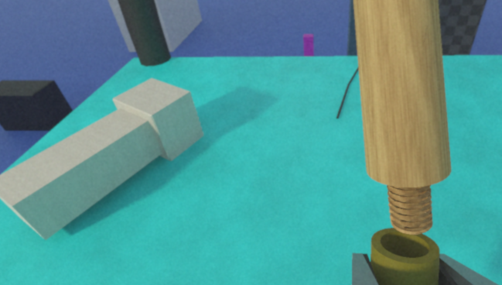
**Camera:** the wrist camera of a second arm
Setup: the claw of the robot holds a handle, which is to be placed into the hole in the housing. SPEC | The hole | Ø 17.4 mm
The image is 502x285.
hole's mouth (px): (404, 243)
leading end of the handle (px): (411, 222)
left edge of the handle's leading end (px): (392, 221)
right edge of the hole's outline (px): (429, 248)
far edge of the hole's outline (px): (405, 232)
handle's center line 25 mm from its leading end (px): (406, 162)
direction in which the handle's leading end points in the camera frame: [0.14, 0.97, 0.22]
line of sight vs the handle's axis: 56 deg
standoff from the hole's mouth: 5 mm
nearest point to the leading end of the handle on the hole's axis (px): (404, 229)
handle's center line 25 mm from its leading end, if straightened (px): (413, 159)
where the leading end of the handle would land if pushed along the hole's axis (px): (410, 235)
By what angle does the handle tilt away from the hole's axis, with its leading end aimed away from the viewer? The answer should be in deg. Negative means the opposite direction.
10
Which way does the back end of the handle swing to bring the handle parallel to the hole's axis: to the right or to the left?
right
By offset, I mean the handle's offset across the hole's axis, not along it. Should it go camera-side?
Yes.
